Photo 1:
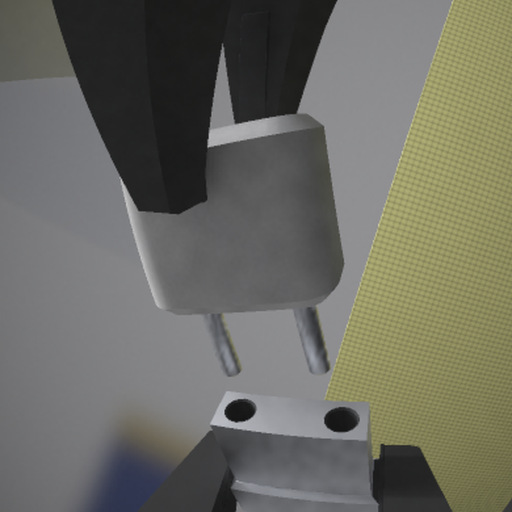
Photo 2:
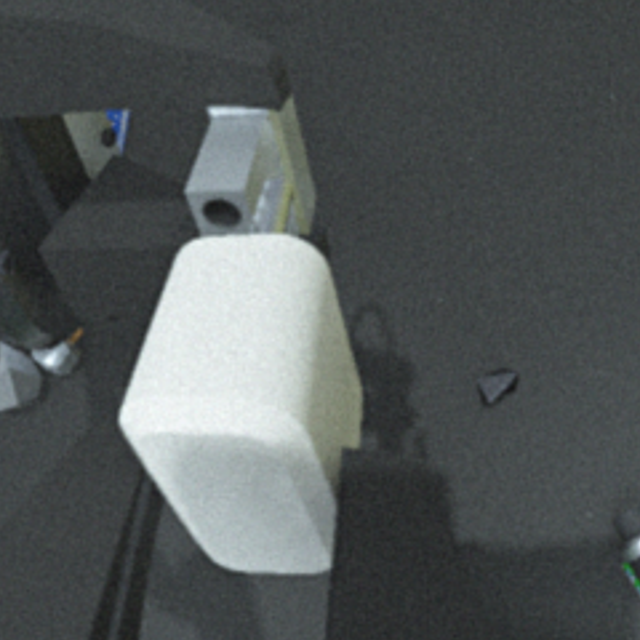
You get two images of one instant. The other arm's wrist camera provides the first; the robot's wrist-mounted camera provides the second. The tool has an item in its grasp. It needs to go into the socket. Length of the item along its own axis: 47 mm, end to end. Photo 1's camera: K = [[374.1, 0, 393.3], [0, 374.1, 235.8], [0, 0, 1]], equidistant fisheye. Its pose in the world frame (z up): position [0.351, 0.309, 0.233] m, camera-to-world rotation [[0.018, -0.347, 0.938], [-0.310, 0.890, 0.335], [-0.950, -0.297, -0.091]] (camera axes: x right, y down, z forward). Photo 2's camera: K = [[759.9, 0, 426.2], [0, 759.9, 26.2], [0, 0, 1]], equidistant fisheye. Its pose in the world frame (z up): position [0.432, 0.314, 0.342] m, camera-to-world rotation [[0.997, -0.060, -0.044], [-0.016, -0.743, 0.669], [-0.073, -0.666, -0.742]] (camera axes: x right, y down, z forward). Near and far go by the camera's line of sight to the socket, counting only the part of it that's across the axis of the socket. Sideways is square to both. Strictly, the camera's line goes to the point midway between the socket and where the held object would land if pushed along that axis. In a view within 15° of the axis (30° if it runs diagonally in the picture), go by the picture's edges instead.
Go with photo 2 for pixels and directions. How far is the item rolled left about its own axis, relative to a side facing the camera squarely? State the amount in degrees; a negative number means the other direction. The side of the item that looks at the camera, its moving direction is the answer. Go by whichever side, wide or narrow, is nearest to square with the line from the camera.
20.9

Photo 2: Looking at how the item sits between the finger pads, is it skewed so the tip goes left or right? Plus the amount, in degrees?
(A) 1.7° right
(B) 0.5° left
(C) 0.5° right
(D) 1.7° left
D

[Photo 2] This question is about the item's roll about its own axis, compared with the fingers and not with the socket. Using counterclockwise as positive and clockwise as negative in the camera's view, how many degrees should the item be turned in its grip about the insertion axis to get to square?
-7.6°

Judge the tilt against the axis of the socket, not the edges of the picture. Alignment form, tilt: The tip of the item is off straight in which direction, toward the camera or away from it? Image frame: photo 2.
The tip is off straight by 6.6° away from the camera.

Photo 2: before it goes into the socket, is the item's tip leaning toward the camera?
no

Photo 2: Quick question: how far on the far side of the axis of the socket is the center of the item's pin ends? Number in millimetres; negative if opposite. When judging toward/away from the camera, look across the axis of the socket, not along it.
-8.6
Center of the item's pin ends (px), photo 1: [275, 371]
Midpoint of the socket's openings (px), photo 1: [289, 415]
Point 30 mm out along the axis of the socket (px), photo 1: [259, 263]
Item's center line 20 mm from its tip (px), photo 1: [247, 282]
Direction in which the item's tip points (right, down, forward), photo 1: [0.11, 0.94, 0.31]
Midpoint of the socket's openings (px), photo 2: [237, 256]
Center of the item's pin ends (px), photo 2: [293, 239]
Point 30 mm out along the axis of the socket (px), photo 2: [197, 419]
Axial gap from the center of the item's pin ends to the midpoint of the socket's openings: 1.4 mm
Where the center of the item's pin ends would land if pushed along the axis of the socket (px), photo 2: [294, 233]
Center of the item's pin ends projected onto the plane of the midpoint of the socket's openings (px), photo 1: [276, 376]

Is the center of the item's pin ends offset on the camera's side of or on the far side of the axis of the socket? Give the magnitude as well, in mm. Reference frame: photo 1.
11.5 mm to the far side

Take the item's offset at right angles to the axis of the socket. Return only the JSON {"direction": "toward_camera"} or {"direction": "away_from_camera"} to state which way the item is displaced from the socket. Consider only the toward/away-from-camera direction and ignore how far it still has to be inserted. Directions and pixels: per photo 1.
{"direction": "away_from_camera"}

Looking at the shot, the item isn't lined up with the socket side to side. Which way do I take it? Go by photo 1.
Right
